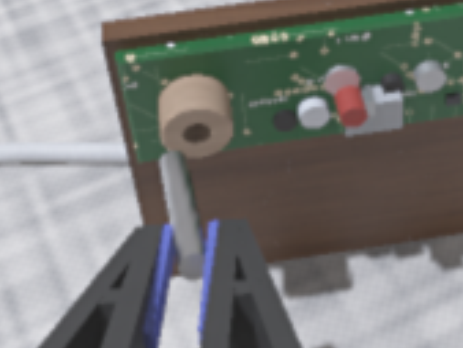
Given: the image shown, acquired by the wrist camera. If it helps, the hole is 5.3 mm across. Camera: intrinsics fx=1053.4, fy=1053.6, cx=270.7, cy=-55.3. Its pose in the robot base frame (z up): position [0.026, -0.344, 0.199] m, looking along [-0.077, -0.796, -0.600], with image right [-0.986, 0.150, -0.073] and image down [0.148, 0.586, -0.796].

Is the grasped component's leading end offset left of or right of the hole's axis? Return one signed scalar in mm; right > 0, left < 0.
-4
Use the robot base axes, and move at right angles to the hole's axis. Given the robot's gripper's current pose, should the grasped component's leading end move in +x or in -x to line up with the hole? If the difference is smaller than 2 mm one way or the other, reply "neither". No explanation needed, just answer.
-x
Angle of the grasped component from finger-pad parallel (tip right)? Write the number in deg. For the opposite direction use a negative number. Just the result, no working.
-10
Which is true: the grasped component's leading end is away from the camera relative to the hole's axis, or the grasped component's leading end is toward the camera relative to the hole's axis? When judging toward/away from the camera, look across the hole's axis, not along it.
toward
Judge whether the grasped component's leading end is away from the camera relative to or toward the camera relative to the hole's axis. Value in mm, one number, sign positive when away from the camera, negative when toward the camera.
-6
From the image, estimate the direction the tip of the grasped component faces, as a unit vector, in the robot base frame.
[0.06, -0.96, -0.28]
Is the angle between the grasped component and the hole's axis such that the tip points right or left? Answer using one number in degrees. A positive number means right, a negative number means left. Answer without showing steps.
-4
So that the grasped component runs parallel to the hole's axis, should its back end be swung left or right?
left
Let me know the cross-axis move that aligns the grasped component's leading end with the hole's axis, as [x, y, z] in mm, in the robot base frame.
[-4.1, 0.1, -6.6]
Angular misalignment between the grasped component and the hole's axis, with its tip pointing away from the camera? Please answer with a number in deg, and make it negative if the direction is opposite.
+17
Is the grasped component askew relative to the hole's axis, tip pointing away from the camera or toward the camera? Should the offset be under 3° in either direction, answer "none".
away
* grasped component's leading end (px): (173, 162)
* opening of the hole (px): (197, 133)
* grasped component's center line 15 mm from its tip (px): (183, 211)
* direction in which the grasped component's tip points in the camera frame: [-0.19, -0.33, 0.93]
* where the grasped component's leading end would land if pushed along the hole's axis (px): (170, 111)
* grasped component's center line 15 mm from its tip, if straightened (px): (178, 233)
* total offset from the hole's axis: 8 mm
